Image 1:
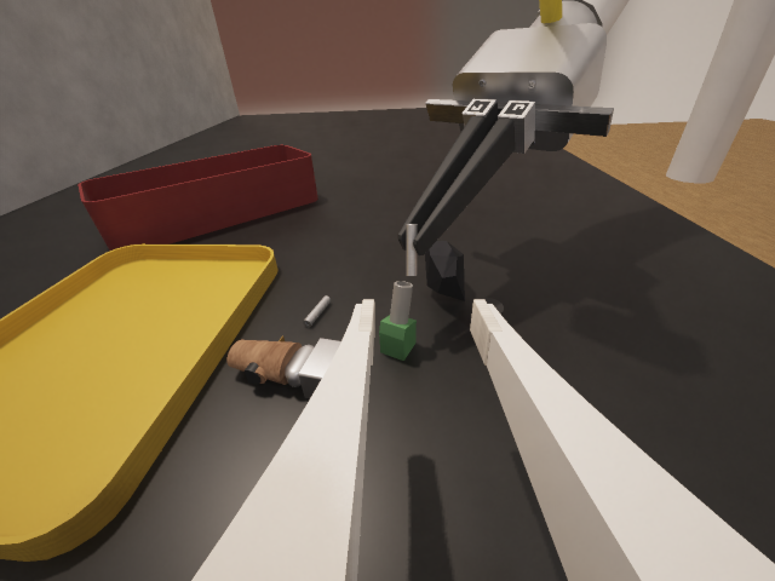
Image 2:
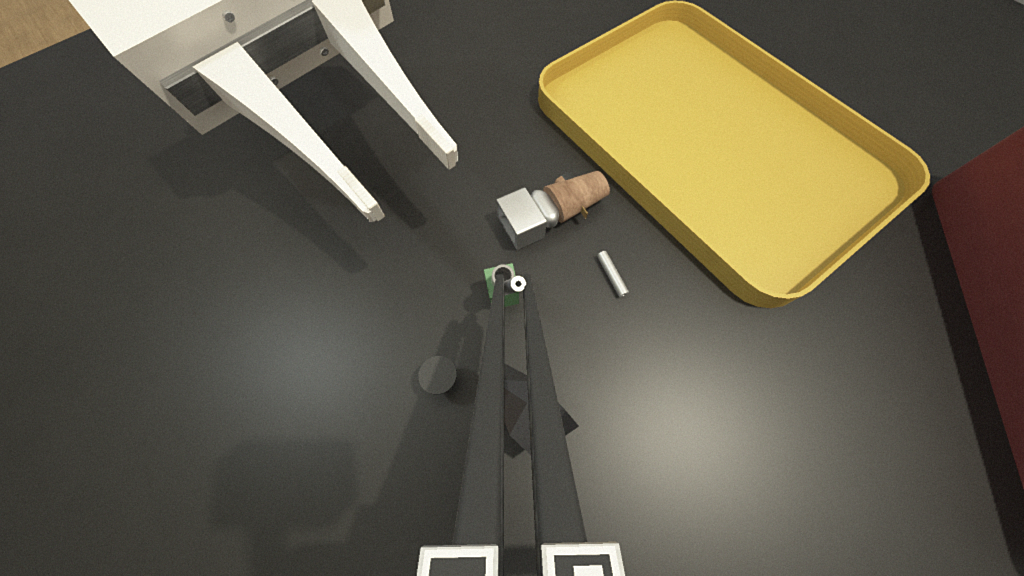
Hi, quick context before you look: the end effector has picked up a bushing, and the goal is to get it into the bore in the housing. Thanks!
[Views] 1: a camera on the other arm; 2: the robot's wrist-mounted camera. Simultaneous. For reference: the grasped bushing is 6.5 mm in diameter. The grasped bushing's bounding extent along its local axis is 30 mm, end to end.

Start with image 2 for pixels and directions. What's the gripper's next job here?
Swing the bushing's rear end 9.4 deg left, pivoting on its tip. Shift the bushing 7.2 mm up in the image. Then guide it straight in.
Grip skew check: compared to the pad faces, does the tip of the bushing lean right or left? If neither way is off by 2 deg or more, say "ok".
left
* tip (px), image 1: (411, 275)
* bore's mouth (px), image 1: (403, 283)
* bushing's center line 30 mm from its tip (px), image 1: (411, 225)
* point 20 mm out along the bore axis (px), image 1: (408, 251)
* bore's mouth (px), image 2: (503, 275)
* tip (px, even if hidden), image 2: (503, 289)
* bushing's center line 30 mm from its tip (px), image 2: (518, 283)
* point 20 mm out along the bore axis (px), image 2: (504, 270)
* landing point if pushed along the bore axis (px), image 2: (503, 289)
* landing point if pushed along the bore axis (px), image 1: (410, 281)
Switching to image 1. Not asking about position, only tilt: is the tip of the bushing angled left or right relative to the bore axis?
right
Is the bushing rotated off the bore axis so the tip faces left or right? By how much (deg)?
right, 7.4 deg
